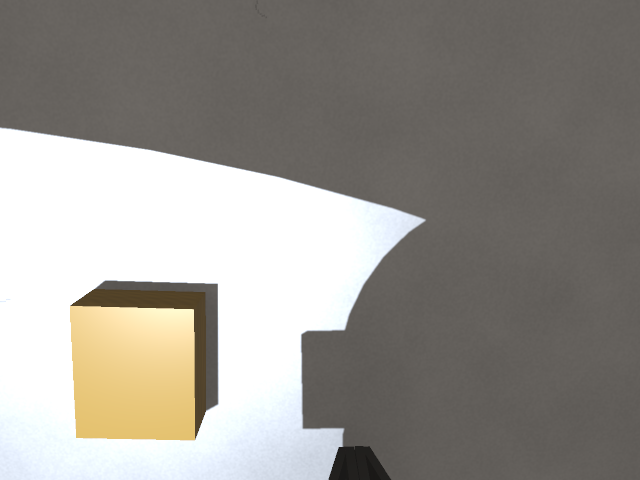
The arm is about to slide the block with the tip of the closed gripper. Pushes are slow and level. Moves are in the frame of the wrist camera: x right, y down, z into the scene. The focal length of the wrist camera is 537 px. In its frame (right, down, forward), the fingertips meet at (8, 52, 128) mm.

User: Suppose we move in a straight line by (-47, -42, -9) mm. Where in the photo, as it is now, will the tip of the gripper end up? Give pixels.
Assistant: (147, 285)

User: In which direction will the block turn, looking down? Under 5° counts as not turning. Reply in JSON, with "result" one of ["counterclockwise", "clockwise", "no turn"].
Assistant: {"result": "counterclockwise"}

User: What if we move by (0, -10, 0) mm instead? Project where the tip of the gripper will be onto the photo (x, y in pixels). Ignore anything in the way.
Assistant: (354, 417)

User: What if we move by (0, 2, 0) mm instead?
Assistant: (354, 466)
